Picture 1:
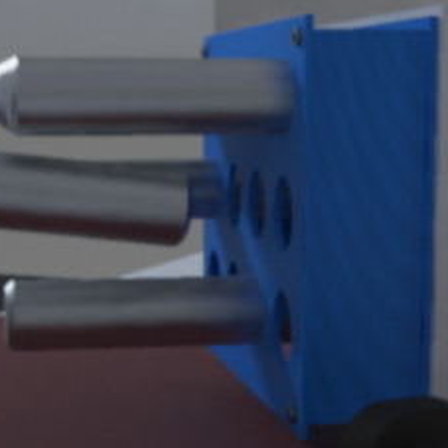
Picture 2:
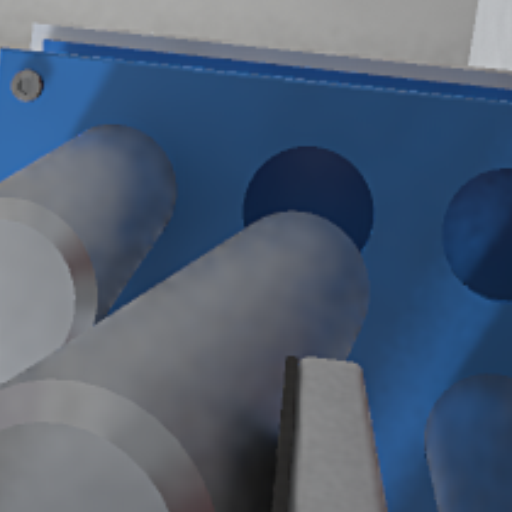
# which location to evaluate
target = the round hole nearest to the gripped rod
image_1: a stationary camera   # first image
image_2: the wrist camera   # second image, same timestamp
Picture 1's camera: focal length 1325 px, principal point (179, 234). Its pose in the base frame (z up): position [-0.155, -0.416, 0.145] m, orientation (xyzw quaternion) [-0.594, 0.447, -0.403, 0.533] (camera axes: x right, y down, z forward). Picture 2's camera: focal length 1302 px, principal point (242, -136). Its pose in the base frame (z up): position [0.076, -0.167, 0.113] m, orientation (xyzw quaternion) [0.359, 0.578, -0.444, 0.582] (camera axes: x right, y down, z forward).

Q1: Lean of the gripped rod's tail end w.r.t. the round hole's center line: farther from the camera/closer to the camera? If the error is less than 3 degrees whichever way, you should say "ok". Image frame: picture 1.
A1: Closer
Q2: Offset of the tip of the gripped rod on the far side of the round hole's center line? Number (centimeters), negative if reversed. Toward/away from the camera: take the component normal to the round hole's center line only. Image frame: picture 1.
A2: 0.6
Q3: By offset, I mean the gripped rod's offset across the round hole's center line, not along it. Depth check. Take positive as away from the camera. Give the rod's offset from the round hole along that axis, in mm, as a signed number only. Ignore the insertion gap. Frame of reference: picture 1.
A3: +6
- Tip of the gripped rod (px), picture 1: (185, 210)
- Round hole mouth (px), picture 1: (282, 213)
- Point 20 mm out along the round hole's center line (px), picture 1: (211, 214)
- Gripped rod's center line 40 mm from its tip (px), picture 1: (41, 194)
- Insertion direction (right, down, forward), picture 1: [0.99, -0.02, 0.17]
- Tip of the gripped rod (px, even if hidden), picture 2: (296, 286)
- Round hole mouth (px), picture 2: (308, 212)
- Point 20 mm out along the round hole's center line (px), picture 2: (306, 236)
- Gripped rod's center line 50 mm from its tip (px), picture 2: (229, 362)
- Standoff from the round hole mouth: 2.6 cm
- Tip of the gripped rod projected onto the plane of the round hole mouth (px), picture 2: (300, 248)
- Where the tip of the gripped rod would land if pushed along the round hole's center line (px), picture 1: (277, 209)
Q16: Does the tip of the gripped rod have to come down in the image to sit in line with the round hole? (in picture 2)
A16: No
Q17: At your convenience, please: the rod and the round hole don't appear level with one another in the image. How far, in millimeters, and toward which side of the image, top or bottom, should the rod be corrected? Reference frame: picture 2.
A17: Toward the top, 6 mm
